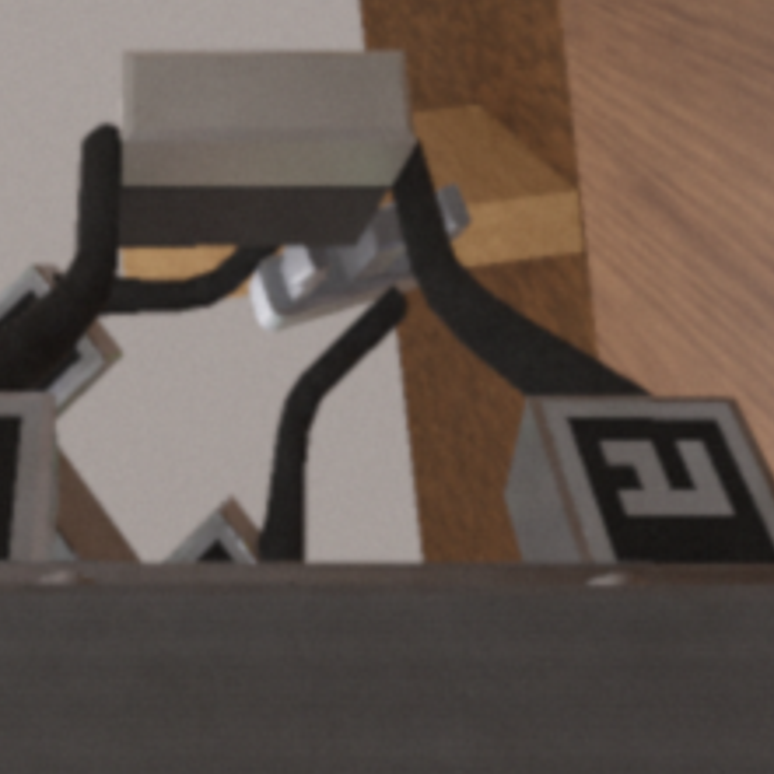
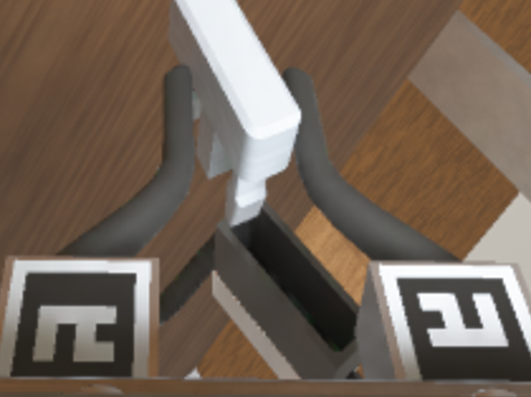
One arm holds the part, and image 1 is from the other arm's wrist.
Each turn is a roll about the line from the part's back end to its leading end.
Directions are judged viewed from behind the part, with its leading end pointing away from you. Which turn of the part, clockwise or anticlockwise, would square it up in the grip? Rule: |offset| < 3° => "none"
Clockwise
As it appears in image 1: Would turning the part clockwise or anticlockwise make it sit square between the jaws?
Anticlockwise
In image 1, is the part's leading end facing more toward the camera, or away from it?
Toward
